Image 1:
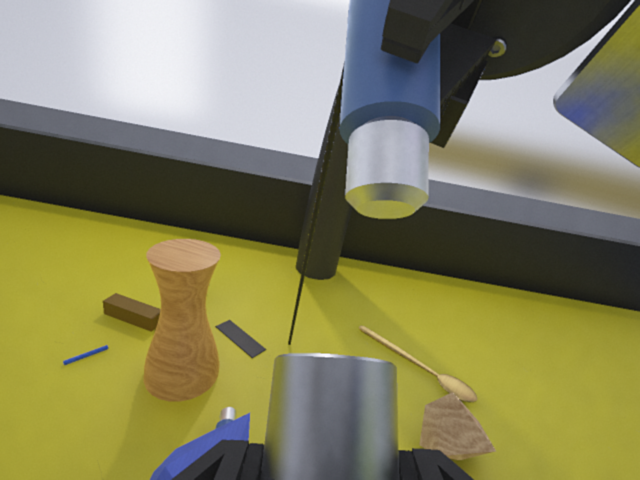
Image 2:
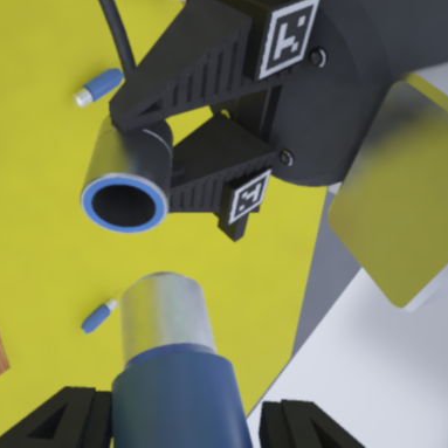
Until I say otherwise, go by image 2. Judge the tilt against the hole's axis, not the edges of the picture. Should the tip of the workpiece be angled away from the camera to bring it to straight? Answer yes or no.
no

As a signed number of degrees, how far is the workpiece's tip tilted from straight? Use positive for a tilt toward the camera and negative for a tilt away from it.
-2°

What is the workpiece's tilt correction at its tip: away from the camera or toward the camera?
The tip needs 2° toward the camera.

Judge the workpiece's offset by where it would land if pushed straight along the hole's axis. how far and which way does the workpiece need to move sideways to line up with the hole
8.5 mm left

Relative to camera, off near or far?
Near

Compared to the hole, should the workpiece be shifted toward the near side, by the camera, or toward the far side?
Toward the far side, 7.6 mm.

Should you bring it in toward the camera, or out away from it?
Out away from it

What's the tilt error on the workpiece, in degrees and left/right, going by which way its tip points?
11° left
